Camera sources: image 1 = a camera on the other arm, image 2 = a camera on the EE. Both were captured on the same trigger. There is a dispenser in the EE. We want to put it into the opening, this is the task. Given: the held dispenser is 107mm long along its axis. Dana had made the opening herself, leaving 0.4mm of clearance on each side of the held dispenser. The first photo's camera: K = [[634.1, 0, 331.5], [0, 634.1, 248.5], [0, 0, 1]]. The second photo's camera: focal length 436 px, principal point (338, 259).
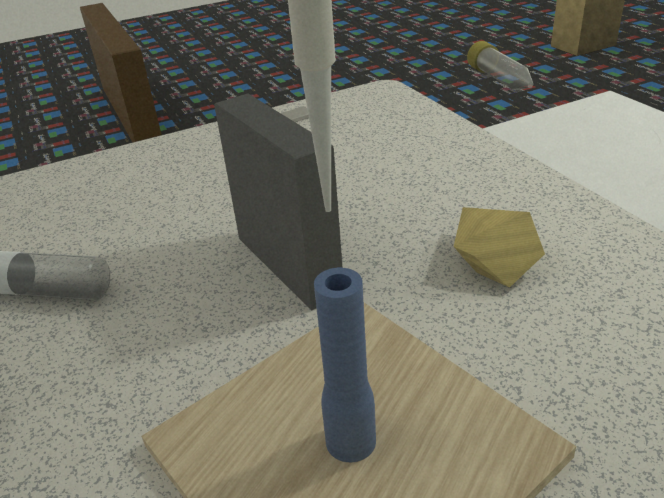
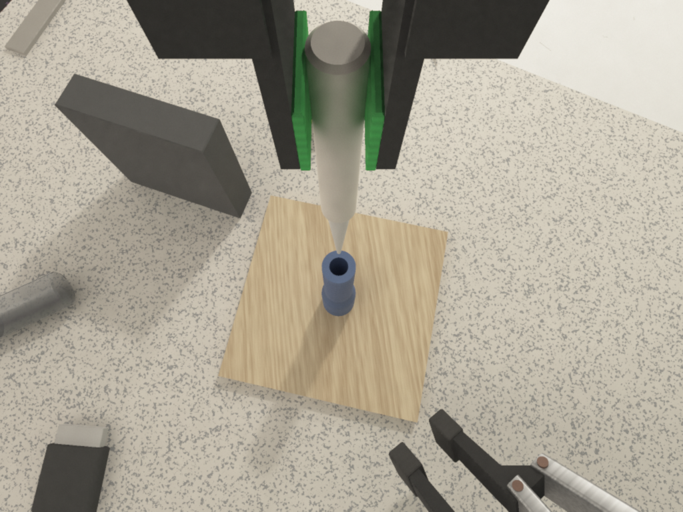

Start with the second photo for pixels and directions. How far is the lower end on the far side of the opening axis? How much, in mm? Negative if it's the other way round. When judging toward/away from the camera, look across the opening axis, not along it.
-1.9

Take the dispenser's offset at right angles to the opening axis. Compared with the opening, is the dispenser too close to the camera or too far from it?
Too close

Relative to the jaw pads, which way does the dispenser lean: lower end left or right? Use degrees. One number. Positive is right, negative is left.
0

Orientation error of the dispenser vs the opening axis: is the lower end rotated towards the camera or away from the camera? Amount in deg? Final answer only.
0°
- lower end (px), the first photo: (328, 210)
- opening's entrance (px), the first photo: (338, 282)
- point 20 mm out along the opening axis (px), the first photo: (333, 230)
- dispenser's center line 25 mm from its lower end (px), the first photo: (321, 131)
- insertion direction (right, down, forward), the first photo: [0.07, 0.81, 0.58]
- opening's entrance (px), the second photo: (338, 266)
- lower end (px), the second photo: (338, 252)
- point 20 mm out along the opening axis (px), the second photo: (338, 253)
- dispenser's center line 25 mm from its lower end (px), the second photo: (338, 229)
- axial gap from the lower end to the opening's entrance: 27.9 mm
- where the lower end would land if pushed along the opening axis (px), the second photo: (338, 270)
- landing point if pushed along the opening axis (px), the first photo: (334, 285)
